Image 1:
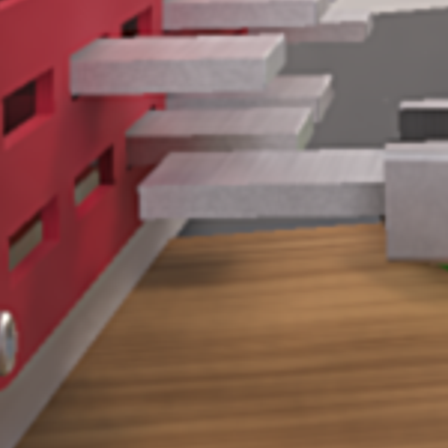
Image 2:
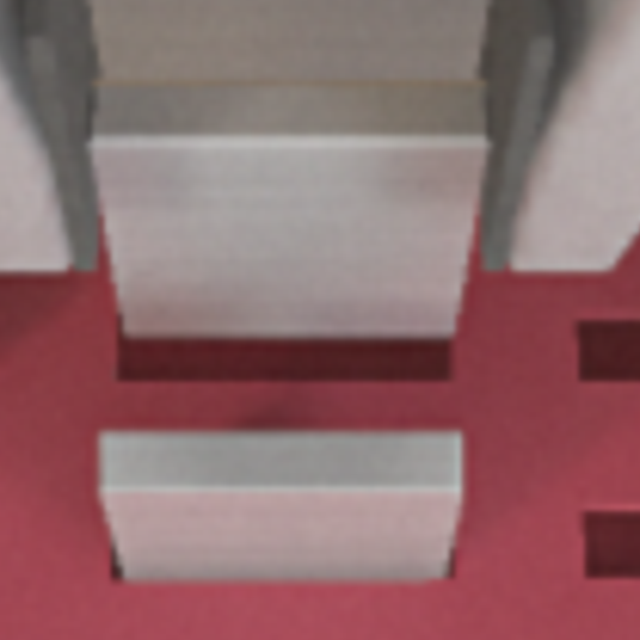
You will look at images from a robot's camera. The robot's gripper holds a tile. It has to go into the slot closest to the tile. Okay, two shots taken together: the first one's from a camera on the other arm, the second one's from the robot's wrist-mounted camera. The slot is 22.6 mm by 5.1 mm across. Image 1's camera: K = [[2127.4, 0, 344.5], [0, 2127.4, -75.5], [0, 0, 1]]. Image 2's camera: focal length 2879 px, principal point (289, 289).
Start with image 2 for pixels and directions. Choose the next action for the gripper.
It's lined up and straight, so slide it straight in.
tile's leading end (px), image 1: (154, 184)
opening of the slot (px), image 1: (95, 181)
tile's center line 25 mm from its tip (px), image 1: (372, 180)
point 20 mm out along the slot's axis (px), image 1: (268, 178)
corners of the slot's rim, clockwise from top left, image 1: (74, 177), (112, 143), (114, 184), (76, 223)
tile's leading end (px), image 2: (289, 309)
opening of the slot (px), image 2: (284, 346)
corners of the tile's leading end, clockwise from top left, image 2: (126, 283), (451, 283), (452, 336), (125, 336)
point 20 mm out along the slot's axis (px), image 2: (282, 251)
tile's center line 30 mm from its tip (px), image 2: (289, 145)
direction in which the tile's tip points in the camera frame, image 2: [0.00, 0.31, 0.95]
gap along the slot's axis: 6.9 mm
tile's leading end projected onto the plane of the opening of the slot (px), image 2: (289, 340)
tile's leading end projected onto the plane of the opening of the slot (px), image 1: (94, 185)
